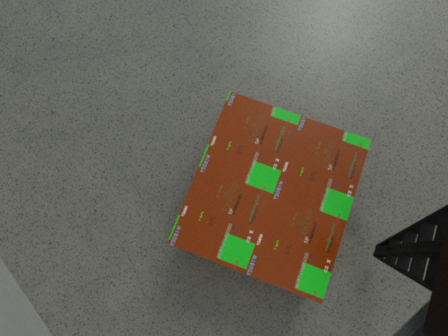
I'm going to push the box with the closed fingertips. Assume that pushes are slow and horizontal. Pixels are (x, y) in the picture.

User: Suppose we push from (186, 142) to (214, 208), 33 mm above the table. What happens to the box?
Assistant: It slides, and turns counterclockwise by about 20° (seen from above).
